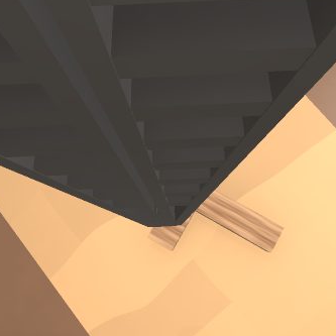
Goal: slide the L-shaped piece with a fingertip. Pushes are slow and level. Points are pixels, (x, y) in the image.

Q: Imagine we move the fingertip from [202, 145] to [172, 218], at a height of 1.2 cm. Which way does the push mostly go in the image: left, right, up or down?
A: down

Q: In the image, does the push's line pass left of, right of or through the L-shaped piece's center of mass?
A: Left of it

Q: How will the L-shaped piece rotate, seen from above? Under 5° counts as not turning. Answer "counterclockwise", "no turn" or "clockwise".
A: counterclockwise
